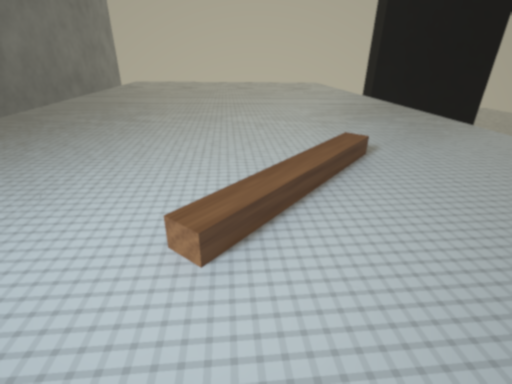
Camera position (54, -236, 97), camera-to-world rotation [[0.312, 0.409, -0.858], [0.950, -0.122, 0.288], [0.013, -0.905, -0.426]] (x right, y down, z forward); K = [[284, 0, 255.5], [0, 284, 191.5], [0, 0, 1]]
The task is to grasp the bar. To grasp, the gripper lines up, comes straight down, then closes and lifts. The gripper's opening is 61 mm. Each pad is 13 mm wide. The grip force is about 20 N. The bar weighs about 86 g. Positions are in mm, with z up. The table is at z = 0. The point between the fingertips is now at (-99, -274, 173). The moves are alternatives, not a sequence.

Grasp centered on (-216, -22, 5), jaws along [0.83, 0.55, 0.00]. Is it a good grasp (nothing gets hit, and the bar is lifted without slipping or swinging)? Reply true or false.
true

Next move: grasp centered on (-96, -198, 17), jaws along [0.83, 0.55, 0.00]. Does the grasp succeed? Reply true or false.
true

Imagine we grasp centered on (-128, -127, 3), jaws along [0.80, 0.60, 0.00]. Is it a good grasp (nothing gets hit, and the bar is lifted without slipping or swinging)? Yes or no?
Yes

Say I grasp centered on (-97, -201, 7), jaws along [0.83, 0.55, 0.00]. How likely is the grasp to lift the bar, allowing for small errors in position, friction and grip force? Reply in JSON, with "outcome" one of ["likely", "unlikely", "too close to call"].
{"outcome": "likely"}

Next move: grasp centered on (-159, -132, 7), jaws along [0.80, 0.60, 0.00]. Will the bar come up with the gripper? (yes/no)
yes
